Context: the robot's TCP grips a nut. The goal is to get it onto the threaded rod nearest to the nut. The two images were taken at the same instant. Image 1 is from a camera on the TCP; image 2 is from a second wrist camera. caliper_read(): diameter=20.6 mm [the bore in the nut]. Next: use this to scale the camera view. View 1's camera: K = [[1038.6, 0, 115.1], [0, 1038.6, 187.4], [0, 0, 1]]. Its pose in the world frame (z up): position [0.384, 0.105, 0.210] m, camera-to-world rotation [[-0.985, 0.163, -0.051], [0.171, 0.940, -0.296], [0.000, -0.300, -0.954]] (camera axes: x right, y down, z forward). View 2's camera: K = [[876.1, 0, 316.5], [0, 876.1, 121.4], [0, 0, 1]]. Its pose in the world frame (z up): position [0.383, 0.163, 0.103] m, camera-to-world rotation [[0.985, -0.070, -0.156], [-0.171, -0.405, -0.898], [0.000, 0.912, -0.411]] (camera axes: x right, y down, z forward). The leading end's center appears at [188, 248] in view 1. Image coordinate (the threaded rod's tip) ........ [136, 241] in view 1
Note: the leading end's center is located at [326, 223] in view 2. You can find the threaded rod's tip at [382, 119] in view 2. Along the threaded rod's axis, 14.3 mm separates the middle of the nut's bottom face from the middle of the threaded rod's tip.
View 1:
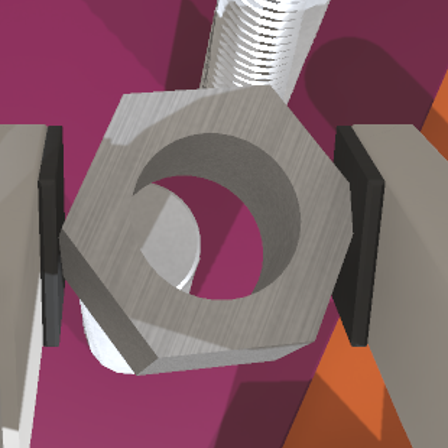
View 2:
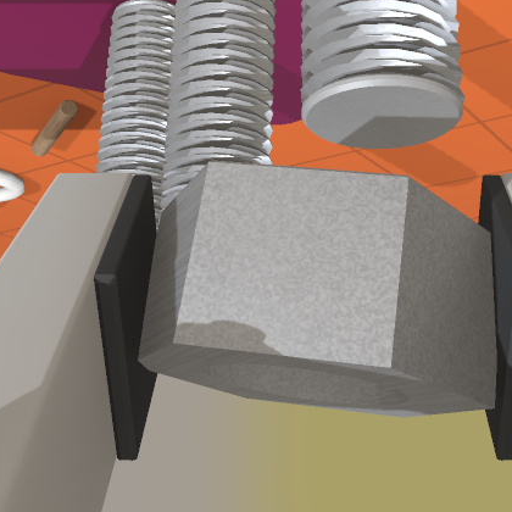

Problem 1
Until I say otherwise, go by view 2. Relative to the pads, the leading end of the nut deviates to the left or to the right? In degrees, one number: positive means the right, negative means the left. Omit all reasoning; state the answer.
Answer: 8
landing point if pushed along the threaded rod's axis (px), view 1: [181, 272]
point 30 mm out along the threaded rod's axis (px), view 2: [391, 380]
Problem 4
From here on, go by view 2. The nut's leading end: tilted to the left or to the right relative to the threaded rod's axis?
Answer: right
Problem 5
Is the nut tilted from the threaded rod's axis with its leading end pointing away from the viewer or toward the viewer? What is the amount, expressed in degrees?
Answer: away, 1°
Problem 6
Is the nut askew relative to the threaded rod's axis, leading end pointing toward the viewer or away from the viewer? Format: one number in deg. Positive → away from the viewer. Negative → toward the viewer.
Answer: 1
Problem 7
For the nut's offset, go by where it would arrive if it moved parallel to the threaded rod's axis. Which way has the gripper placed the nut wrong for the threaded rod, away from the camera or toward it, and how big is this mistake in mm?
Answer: Toward the camera, 5.0 mm.
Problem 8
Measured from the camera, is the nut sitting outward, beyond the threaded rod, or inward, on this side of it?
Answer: Inward
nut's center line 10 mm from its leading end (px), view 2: [314, 315]
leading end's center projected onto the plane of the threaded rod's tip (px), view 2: [326, 102]
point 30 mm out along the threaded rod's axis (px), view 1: [140, 179]
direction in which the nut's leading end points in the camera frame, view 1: [-0.13, 0.29, 0.95]
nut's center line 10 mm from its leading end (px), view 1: [204, 229]
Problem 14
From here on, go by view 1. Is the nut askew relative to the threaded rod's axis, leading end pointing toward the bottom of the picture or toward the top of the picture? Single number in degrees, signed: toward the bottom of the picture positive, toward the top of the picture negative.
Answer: 0
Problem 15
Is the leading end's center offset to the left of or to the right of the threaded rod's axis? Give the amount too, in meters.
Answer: right, 0.0067 m
